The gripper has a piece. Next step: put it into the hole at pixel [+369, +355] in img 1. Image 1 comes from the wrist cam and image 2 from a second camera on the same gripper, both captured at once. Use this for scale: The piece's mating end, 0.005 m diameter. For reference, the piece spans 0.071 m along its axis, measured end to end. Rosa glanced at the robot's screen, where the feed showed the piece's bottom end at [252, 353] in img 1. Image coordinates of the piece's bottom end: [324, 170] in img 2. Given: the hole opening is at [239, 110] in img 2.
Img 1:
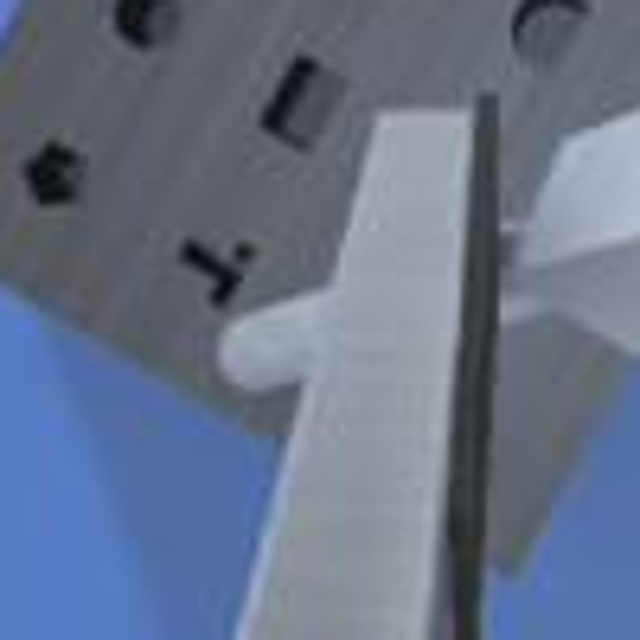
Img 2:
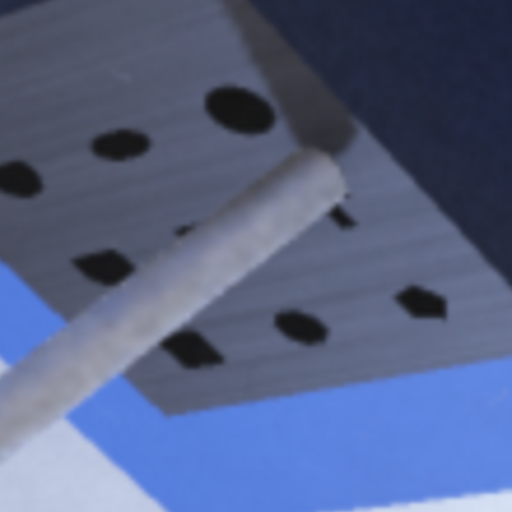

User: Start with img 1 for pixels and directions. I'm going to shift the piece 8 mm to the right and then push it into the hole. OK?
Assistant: Not yet. Tilt the piece's rear end 26° to the left and 8° toward the bottom of the picture, pivoting on its tip. Then make that move, and guide it straight in.
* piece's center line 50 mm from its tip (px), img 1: [584, 251]
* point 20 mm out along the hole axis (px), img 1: [340, 371]
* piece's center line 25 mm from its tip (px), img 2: [78, 359]
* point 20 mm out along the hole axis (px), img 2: [157, 320]
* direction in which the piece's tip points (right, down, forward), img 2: [0.76, -0.54, 0.37]
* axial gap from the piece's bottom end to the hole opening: 1 mm
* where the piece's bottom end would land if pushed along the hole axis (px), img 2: [329, 156]
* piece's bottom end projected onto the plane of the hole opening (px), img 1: [255, 352]
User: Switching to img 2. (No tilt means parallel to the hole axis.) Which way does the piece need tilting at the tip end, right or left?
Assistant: Left
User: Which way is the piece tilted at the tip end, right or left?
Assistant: Right
